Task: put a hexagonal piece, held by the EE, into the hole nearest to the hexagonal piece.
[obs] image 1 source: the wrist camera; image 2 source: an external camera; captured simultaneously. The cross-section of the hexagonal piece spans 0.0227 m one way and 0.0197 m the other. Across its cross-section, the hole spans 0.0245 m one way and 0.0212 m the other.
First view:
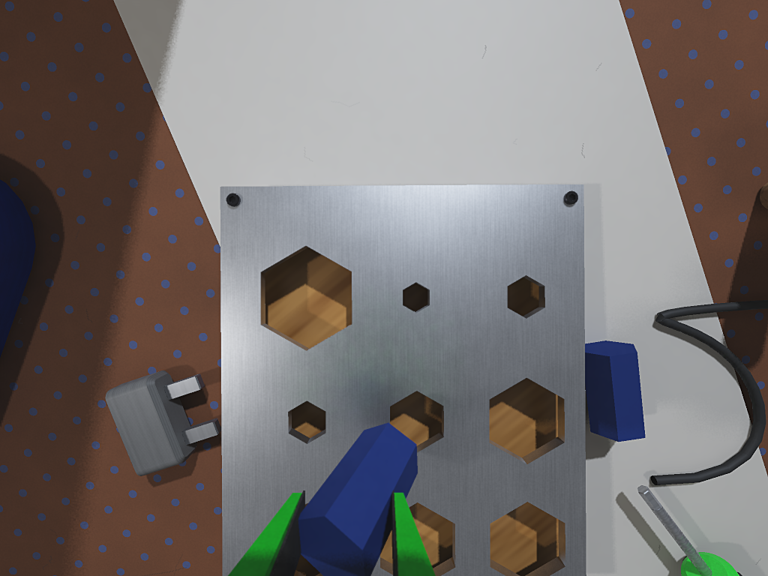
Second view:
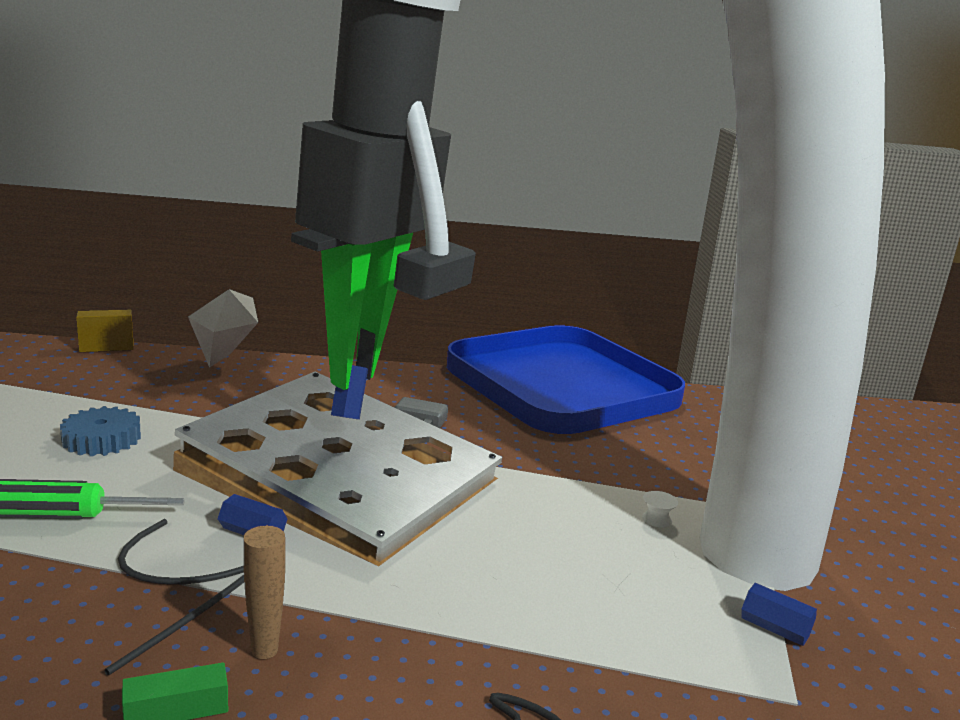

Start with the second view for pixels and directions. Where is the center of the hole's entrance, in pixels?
(336, 445)
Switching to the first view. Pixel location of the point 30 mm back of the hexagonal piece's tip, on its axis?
(344, 527)
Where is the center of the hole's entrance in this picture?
(417, 421)
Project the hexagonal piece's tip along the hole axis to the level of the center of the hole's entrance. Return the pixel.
(389, 429)
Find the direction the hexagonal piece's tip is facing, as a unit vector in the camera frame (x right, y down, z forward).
[0.42, -0.26, 0.87]
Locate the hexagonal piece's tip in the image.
(390, 450)
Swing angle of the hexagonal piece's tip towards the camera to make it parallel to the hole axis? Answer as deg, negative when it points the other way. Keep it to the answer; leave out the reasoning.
-13
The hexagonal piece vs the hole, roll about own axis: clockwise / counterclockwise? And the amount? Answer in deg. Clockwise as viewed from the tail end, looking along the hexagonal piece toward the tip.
0 degrees
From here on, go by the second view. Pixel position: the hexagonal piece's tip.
(345, 417)
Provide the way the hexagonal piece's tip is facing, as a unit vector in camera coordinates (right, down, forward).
[-0.15, 0.98, -0.11]
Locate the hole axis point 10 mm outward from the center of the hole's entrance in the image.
(337, 432)
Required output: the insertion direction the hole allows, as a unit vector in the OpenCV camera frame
[-0.16, 0.90, 0.40]
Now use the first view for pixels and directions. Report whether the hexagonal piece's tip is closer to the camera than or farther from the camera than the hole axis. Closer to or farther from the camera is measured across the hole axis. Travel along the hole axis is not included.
farther
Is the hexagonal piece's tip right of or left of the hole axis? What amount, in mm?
left, 11 mm
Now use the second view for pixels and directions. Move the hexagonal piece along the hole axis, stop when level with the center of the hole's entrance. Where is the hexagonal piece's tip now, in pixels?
(343, 438)
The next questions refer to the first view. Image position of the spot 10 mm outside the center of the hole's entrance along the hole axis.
(419, 432)
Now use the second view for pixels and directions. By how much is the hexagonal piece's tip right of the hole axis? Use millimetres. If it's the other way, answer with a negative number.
4
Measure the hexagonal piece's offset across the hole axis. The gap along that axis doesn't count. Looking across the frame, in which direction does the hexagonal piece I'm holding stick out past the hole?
To the right.
